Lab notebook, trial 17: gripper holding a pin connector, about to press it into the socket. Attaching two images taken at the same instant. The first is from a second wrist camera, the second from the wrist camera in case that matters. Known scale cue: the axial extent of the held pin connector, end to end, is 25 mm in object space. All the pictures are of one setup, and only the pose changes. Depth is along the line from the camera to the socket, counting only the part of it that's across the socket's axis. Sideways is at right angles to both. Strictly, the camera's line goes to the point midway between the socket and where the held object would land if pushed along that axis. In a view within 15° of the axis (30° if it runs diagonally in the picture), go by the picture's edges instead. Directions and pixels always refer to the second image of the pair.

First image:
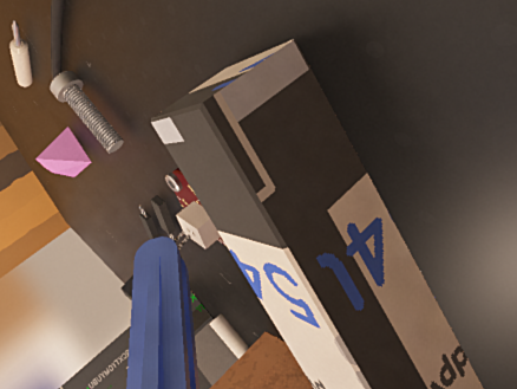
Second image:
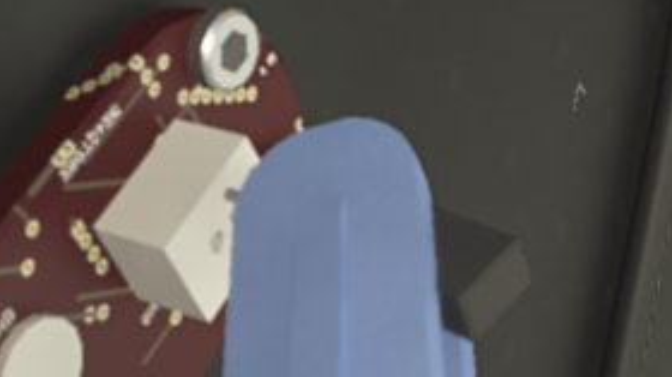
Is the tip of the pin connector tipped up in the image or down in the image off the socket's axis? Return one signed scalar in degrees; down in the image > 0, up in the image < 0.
-5.2
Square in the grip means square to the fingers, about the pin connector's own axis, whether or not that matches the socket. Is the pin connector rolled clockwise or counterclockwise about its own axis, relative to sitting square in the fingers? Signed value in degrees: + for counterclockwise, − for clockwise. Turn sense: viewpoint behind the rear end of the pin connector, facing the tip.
-8.4
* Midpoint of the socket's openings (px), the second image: [227, 228]
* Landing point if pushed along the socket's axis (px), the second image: [237, 182]
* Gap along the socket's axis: 0.4 mm

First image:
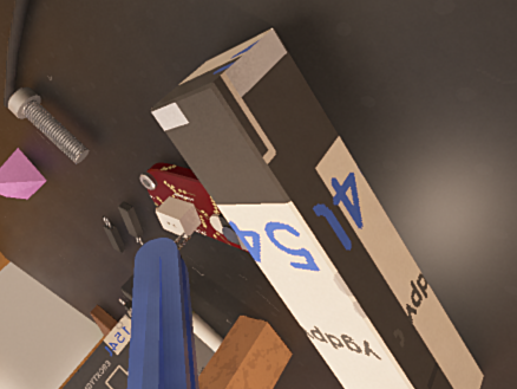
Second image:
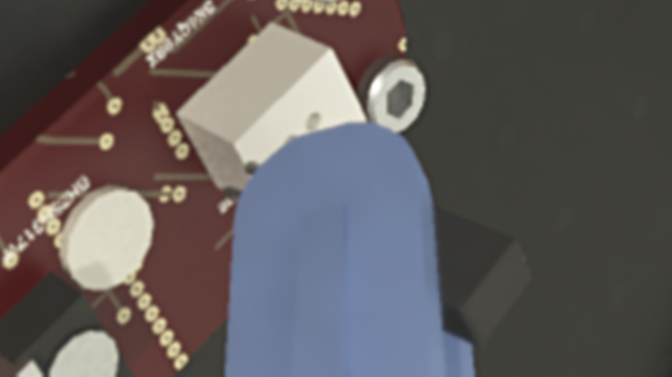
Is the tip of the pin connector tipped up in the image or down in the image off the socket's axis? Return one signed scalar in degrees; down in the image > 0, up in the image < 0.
3.8
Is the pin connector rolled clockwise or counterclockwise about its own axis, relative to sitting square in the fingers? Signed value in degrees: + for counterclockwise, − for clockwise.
-0.1
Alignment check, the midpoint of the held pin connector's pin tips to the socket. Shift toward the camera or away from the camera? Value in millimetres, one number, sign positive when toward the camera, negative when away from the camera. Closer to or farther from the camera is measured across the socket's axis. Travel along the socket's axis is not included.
-4.2
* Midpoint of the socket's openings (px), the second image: [303, 133]
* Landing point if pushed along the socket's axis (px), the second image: [236, 177]
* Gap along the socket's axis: 0.3 mm

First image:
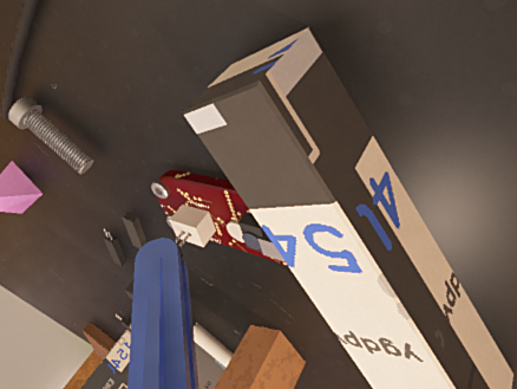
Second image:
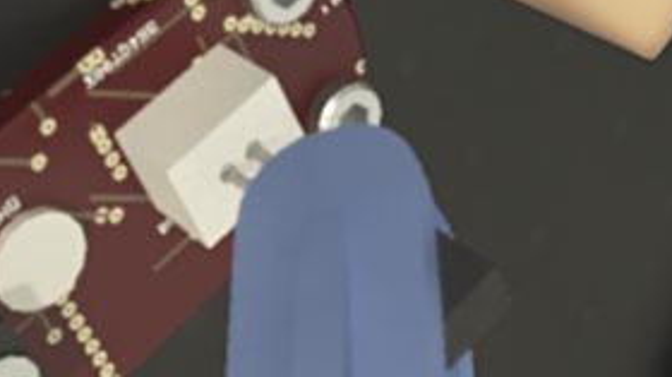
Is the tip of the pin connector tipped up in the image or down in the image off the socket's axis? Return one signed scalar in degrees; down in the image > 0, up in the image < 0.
0.0
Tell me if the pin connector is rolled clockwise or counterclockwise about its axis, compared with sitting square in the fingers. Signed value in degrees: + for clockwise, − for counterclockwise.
0.0
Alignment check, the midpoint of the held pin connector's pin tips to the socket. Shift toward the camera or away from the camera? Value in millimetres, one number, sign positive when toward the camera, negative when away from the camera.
0.0
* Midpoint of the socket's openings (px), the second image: [241, 162]
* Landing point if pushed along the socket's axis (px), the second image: [241, 162]
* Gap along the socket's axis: 0.1 mm
